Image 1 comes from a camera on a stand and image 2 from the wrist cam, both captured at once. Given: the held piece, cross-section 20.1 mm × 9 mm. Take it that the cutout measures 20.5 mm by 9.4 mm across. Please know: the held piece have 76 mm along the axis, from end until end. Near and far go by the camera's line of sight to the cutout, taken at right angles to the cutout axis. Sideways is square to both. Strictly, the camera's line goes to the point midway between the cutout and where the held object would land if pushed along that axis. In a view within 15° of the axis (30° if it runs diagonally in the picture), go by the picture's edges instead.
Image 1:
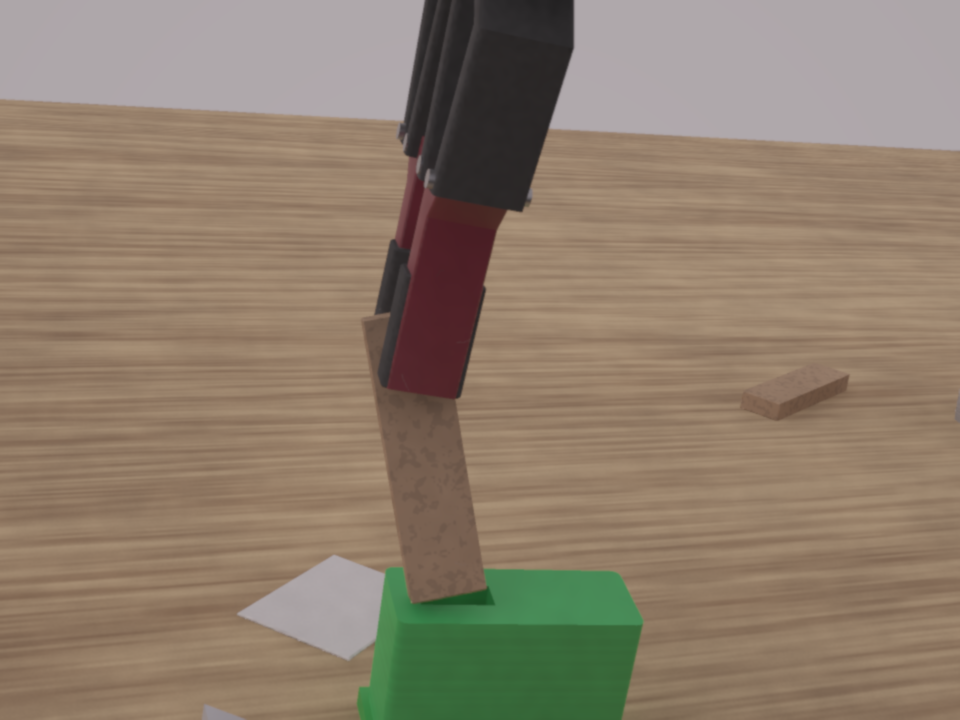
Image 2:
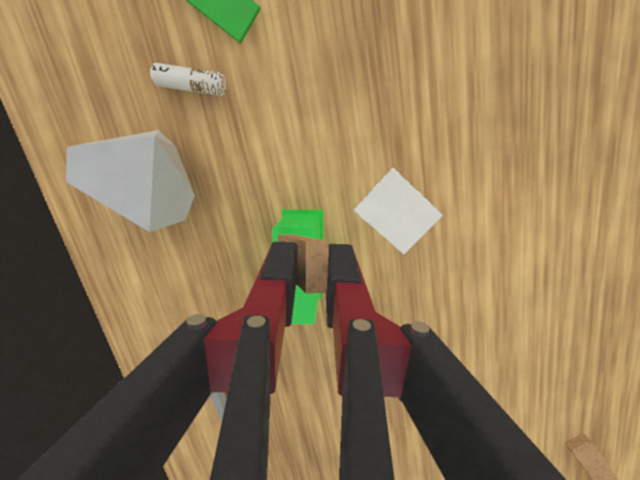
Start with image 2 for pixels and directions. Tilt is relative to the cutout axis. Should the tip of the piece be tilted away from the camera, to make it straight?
No

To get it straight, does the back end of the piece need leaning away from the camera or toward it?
Away from the camera

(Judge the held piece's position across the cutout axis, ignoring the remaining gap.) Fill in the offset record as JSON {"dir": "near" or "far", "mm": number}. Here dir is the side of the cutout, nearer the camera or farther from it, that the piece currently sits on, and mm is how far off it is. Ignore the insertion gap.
{"dir": "near", "mm": 1.1}

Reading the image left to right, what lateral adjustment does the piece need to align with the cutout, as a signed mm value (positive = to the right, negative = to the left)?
+5.9 mm

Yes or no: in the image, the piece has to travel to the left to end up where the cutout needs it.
No

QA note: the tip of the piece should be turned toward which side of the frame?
Right

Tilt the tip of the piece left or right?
Right
